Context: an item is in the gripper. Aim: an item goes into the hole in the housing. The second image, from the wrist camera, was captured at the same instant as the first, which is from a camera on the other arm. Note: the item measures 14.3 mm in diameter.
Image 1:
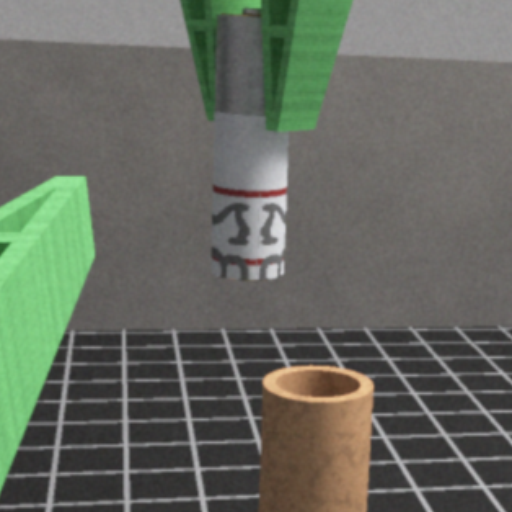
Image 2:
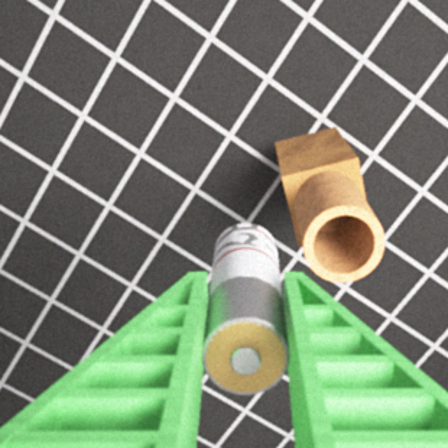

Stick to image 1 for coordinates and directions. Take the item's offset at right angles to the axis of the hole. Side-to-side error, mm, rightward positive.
-14.3 mm

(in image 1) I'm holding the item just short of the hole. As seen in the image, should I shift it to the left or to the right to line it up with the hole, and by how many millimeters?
To the right, 14.3 mm

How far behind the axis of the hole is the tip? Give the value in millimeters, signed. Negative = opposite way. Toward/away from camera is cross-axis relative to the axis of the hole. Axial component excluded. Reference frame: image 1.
20.6

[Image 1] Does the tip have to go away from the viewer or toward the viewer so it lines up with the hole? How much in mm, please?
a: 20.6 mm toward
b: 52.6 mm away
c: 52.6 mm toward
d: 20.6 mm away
a

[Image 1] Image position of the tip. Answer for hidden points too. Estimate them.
(247, 273)

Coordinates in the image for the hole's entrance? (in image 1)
(318, 383)

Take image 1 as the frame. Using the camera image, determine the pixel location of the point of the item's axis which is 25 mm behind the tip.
(251, 147)

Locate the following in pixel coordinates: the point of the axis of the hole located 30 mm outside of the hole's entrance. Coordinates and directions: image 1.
(325, 222)

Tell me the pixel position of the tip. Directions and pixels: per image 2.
(245, 252)

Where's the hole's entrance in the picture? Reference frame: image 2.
(344, 245)

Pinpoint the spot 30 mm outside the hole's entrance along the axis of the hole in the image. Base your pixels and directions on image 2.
(363, 292)

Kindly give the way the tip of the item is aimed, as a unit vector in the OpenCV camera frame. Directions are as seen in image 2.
[0.00, -0.43, 0.90]

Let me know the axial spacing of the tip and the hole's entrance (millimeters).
15.3 mm

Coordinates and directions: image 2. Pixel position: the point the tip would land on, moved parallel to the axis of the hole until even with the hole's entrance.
(245, 231)

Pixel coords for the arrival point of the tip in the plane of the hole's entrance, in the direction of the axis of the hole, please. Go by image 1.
(245, 347)

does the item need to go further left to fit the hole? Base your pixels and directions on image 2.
no

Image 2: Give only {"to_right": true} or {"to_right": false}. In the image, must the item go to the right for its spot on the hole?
{"to_right": true}
